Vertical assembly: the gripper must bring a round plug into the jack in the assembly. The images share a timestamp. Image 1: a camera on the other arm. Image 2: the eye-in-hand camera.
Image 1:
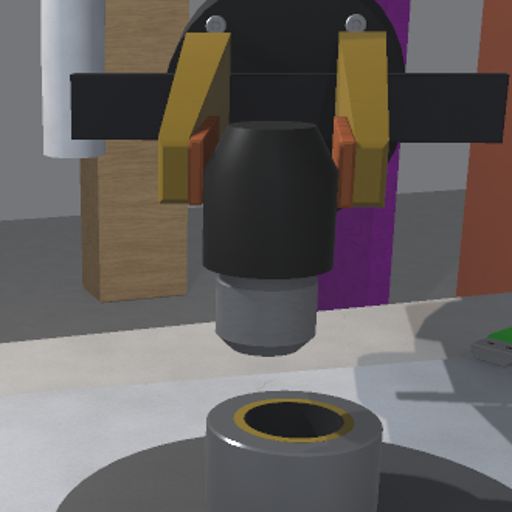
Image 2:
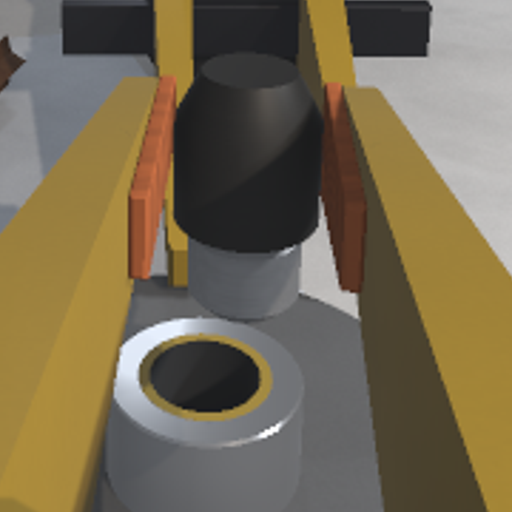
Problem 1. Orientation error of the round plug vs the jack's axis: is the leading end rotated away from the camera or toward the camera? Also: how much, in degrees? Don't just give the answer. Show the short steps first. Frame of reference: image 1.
Leading end at (264, 346)
30 mm back along its center line: (270, 165)
If it were straight, that would be at (270, 165)
The difference has a component of 0.3 px away from the camera
At about 0.92 px/mm, that's 0.3 / 0.92 = 0.3 mm
Its tail end leans asin(0.3 / 30) = 1° that way, so its leading end points toward the camera
Final answer: toward, 1°
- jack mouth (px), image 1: (293, 419)
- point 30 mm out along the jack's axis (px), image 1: (301, 246)
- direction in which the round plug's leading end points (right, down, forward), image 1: [0.01, 0.95, 0.32]
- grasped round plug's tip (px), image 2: (242, 299)
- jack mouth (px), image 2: (205, 374)
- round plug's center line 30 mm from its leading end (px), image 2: (249, 111)
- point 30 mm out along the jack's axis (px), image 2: (209, 192)
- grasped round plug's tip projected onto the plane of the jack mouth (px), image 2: (240, 376)
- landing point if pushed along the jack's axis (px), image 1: (262, 418)

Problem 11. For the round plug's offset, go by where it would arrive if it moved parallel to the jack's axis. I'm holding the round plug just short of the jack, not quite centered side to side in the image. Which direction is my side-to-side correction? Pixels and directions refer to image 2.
Leftward.

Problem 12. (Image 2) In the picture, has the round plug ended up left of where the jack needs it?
No
